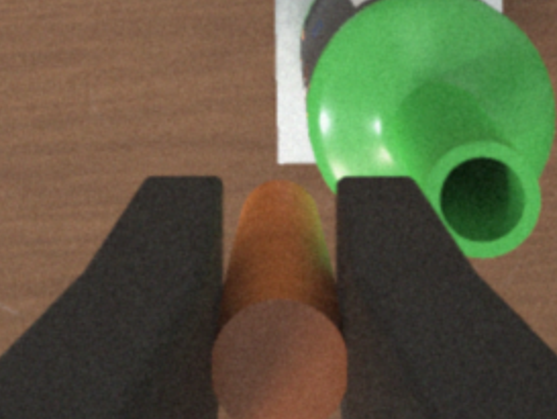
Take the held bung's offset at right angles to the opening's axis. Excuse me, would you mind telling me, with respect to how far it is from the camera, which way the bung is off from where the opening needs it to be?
Too near the camera

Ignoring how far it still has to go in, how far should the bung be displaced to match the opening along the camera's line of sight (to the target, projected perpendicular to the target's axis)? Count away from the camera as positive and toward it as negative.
+12.1 mm

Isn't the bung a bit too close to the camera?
Yes

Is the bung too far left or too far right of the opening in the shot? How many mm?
Left, 28.5 mm

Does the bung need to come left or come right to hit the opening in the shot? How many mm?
Right, 28.5 mm

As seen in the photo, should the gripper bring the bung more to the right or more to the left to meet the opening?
It should bring it more to the right.
